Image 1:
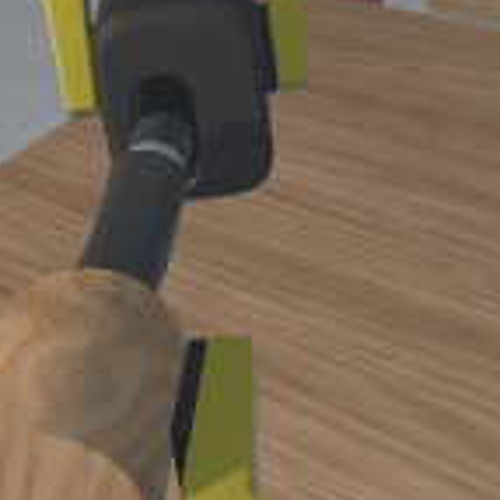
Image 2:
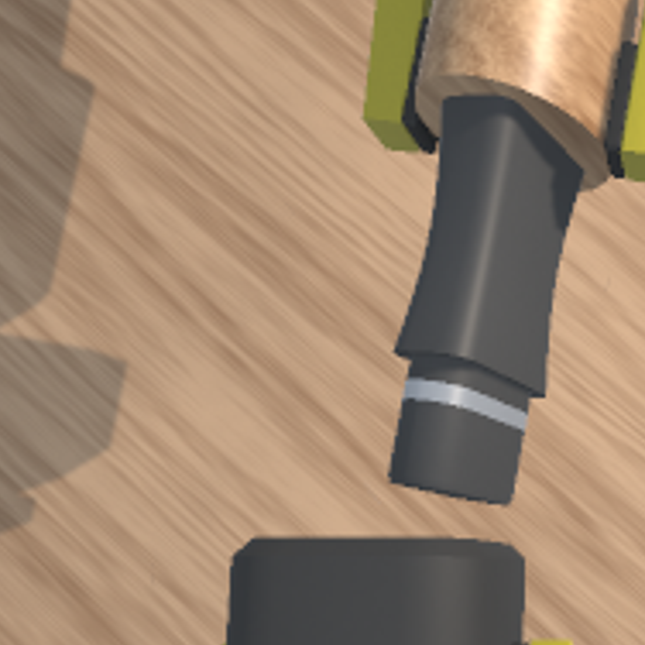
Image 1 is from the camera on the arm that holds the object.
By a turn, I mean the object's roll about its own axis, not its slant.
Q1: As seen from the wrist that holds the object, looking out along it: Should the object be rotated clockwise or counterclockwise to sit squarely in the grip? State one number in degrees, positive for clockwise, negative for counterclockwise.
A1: -18.2
